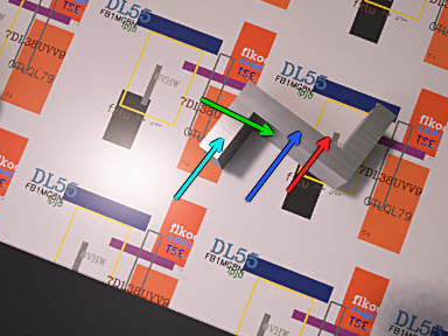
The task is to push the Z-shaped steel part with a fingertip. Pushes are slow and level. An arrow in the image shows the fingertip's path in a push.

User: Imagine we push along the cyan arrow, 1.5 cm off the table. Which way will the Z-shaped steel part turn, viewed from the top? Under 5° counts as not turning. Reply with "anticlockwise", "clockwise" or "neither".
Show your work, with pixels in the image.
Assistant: The push goes from [176, 197] to [221, 140].
In the image, it goes mostly up.
The center of mass is at [294, 139].
The push's line passes left of the center of mass.
Pushing up, left of the center of mass, turns it clockwise.
Answer: clockwise
